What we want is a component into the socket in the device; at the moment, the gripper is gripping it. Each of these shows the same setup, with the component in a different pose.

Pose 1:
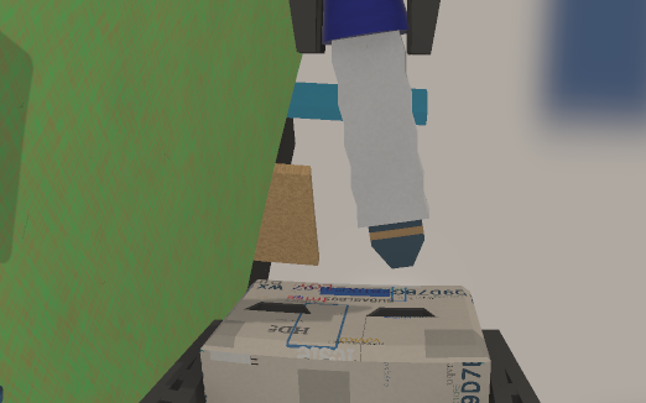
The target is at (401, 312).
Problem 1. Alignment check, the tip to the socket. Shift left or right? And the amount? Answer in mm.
0 mm

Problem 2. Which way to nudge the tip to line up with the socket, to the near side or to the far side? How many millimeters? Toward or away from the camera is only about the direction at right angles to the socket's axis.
Near side, 5 mm

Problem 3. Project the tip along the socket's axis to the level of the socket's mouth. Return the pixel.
(402, 304)

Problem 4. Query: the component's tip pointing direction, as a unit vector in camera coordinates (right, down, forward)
[0.15, 0.99, 0.01]

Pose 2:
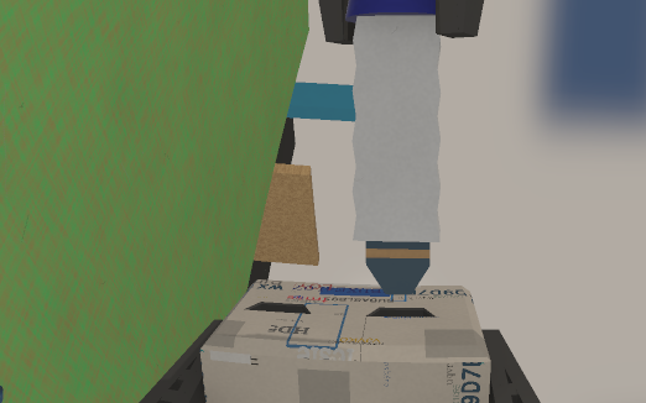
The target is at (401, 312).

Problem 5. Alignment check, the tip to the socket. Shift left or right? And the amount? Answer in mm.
Right, 1 mm

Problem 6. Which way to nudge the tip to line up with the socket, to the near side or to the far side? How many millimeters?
Far side, 16 mm

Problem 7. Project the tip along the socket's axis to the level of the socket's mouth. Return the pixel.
(398, 342)

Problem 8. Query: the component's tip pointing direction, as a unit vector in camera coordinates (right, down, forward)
[0.00, 1.00, -0.04]

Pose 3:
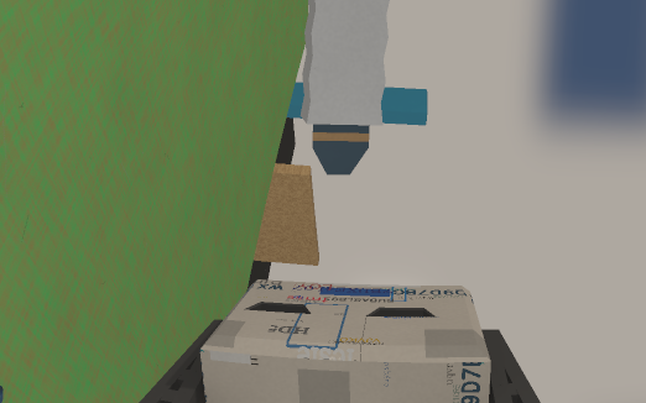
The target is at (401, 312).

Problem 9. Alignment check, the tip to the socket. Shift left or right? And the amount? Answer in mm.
Right, 13 mm

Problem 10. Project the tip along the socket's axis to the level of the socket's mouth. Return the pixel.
(339, 311)

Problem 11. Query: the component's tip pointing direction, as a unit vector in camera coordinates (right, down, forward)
[-0.07, 0.99, 0.09]

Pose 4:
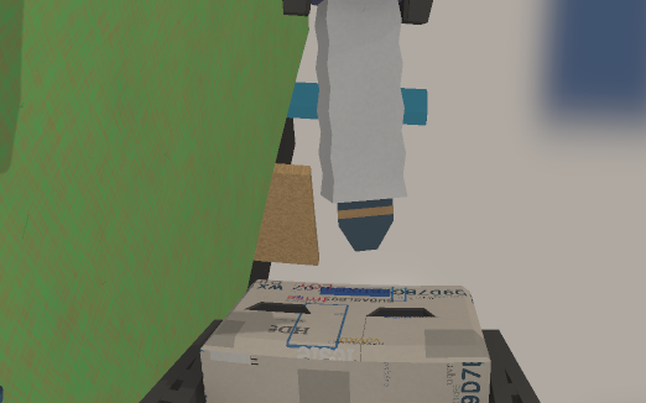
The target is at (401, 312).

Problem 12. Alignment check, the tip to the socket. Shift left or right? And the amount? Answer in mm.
Right, 7 mm

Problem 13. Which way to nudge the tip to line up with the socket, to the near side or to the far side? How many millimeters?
Far side, 3 mm

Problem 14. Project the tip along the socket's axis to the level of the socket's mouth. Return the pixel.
(365, 317)

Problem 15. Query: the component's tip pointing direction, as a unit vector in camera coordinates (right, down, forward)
[0.03, 1.00, -0.01]

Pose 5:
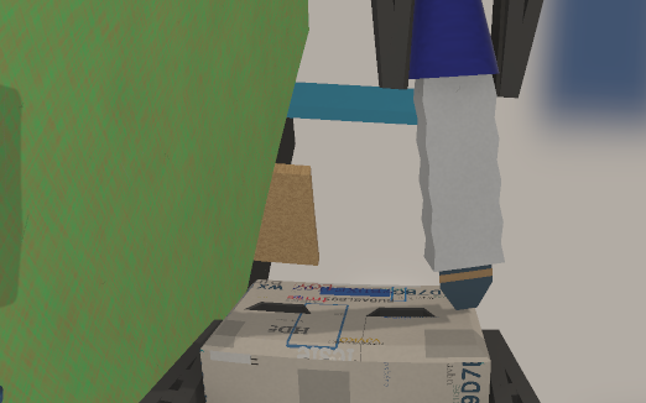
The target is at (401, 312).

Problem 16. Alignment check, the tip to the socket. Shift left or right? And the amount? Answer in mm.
Left, 14 mm

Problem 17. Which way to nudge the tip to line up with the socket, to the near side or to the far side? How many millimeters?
Near side, 3 mm

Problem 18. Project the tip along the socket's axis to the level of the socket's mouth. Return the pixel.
(465, 309)

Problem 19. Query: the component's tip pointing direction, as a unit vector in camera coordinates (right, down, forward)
[0.06, 1.00, 0.02]

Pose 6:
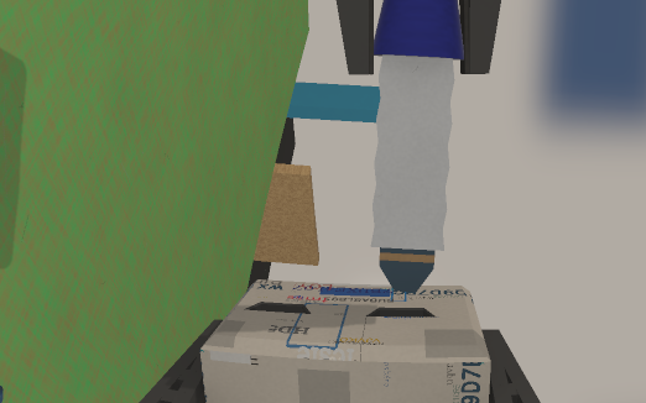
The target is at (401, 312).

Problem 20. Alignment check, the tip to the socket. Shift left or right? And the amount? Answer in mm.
Left, 1 mm

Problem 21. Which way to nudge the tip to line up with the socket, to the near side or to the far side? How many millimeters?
Near side, 3 mm

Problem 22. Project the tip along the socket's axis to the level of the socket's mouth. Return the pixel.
(405, 307)

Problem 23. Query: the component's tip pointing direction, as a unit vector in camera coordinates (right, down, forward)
[-0.05, 1.00, 0.02]

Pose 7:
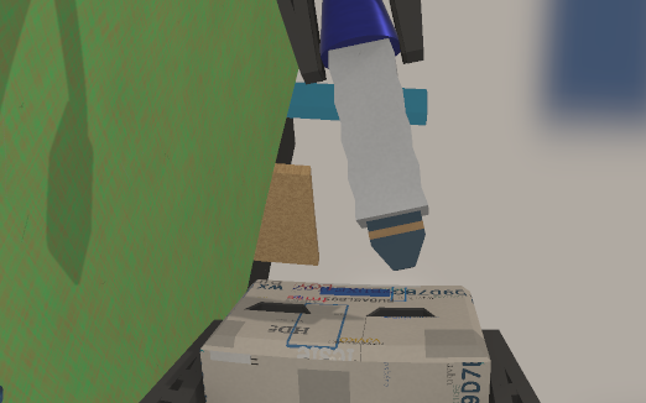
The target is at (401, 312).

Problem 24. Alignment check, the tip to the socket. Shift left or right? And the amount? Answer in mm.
Left, 1 mm

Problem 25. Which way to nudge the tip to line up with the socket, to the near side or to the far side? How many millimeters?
Far side, 2 mm

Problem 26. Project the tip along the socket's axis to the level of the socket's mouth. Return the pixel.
(404, 315)

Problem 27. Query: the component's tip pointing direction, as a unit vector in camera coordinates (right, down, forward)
[0.21, 0.90, -0.37]

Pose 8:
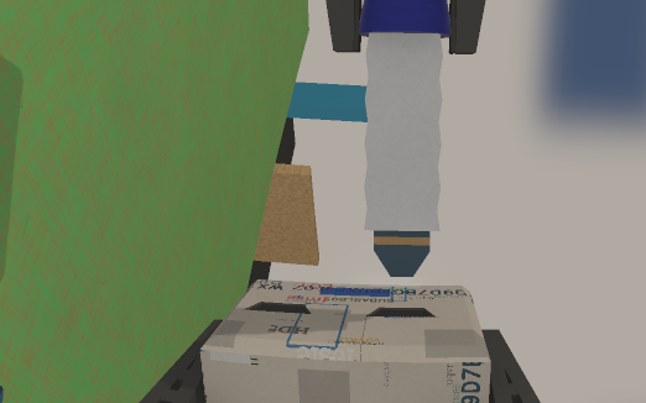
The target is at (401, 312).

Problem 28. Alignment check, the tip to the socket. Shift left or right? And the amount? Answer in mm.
0 mm

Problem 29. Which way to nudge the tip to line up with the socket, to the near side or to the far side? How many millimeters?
0 mm

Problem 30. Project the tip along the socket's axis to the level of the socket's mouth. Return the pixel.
(401, 312)

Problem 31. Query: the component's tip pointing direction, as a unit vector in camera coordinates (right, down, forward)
[-0.02, 1.00, 0.00]
